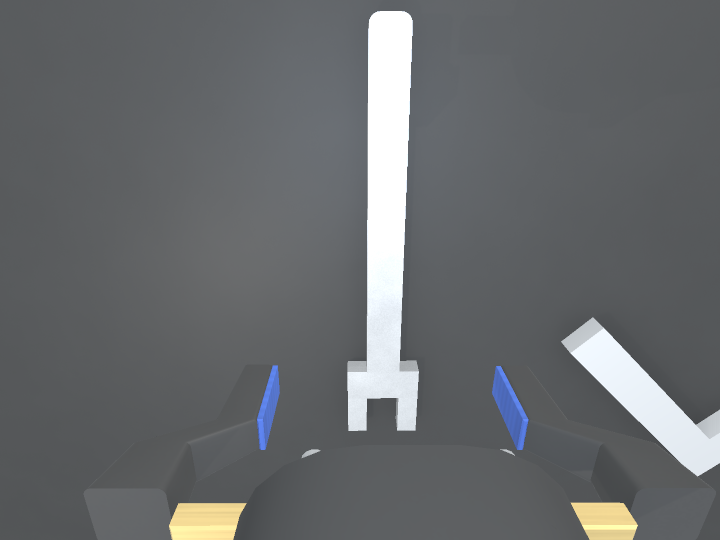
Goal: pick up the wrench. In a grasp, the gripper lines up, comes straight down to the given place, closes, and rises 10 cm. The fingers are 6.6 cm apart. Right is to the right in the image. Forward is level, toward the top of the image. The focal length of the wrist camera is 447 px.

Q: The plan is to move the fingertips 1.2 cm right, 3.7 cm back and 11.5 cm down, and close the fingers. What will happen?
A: The fingers miss it, and close on air.
